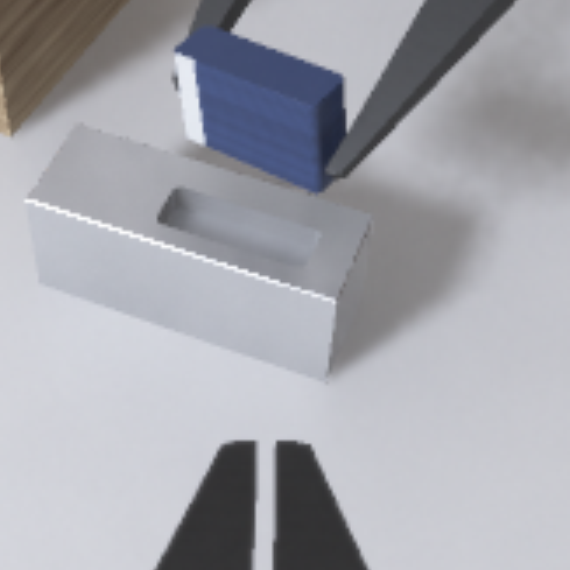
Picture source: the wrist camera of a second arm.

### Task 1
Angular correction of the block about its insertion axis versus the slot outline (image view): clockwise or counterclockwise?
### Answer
counterclockwise

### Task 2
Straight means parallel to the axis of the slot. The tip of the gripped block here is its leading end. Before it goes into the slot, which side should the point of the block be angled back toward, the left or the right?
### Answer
It should be angled back toward the left.

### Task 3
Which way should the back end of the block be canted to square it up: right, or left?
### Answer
It should be canted right.

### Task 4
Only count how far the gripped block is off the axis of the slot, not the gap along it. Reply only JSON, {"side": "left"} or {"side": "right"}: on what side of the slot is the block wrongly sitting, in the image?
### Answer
{"side": "right"}

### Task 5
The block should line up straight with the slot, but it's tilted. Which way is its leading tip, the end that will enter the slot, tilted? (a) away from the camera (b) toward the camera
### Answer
b

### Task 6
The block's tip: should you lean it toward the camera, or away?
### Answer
away

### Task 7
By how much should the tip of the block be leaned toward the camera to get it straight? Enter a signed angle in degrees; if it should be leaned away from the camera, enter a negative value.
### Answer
-6°
